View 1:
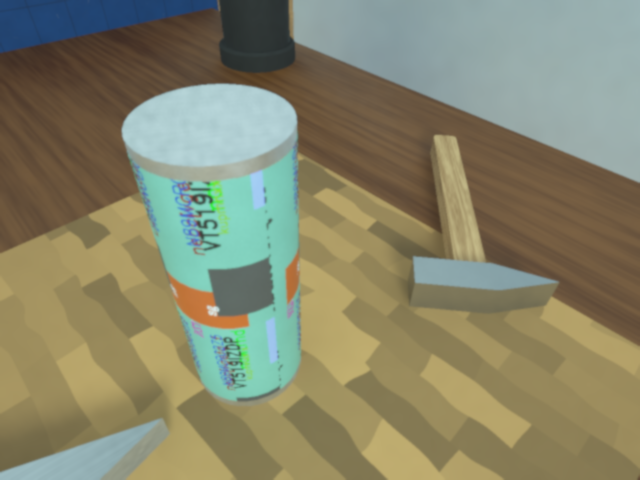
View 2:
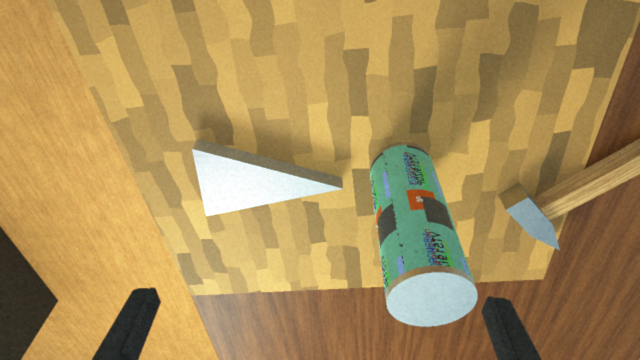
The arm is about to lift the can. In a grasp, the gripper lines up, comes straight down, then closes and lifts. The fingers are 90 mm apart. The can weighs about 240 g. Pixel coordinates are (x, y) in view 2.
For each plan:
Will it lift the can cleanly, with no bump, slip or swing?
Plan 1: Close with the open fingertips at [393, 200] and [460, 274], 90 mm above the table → Yes
